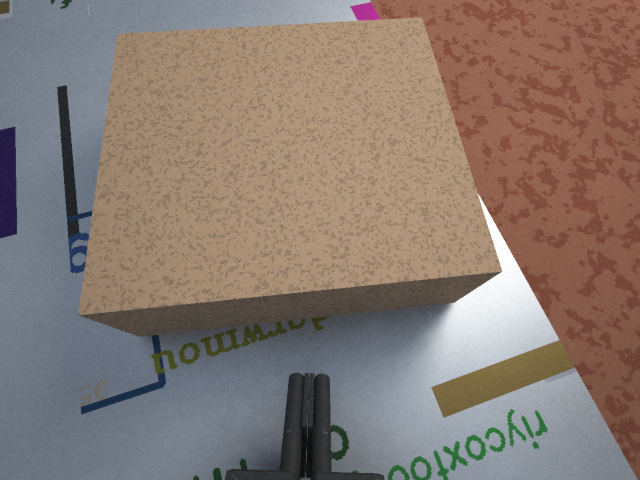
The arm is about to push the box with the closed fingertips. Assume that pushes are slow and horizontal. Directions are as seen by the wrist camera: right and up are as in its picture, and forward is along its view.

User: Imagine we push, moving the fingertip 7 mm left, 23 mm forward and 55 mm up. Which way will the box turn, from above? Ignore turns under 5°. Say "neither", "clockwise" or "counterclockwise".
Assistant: neither

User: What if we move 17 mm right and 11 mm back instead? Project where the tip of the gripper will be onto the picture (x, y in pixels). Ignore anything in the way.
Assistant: (366, 414)
